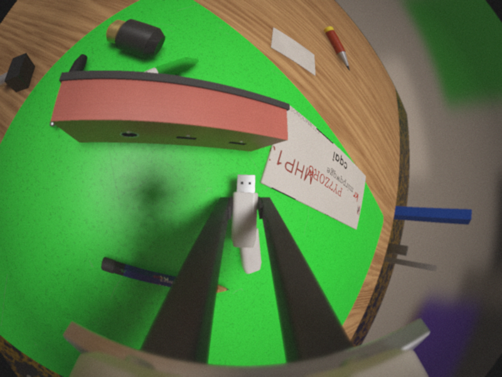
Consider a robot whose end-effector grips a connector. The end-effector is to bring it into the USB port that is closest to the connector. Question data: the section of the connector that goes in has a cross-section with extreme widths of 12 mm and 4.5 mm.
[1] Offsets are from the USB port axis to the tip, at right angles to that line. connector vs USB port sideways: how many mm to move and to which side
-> 6 mm, left

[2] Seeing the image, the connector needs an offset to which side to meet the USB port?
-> The left

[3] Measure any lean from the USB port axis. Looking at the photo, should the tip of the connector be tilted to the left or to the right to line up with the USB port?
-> To the left.

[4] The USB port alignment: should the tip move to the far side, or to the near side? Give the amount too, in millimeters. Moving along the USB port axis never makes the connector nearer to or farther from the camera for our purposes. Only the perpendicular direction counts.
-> Can't tell exactly from this view: probably between 12 mm to the near side and 1 mm to the far side. A closer look or another angle would help.

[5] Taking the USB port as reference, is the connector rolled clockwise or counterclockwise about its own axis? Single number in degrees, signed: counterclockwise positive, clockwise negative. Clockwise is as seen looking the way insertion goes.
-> 29

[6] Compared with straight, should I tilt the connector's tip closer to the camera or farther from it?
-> Closer to the camera.

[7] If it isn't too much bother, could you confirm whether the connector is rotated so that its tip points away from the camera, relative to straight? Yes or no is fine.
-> Yes
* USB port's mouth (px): (237, 143)
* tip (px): (246, 175)
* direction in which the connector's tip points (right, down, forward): [0.04, -1.00, 0.09]
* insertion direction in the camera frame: [0.00, -1.00, 0.00]
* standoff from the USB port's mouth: 21 mm
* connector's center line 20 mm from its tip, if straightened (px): (246, 204)
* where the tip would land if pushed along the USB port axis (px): (246, 145)
